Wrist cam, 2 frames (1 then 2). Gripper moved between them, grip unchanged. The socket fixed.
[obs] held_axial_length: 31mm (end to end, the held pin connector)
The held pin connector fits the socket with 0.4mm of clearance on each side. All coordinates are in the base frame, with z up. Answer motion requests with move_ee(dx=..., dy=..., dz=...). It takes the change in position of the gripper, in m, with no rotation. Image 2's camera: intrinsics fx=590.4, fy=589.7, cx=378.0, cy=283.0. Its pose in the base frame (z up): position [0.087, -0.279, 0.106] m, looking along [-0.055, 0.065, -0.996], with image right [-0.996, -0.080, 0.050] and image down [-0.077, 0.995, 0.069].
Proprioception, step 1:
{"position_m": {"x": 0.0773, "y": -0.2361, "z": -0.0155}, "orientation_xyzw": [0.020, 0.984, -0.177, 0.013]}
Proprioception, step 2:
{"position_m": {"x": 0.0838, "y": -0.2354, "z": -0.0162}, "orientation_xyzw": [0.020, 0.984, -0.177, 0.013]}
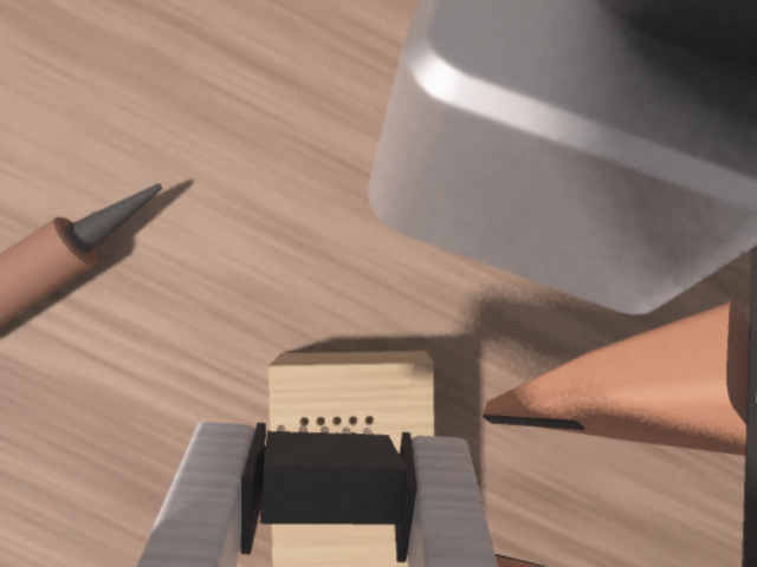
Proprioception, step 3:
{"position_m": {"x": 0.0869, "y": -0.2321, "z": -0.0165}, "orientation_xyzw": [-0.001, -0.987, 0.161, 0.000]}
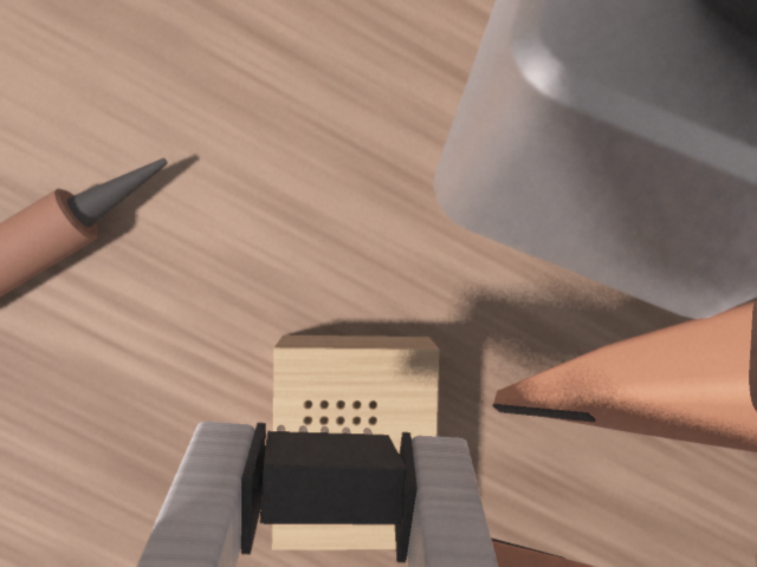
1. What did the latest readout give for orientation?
[-0.001, -0.987, 0.161, 0.000]

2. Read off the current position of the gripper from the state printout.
{"x": 0.0869, "y": -0.2321, "z": -0.0165}
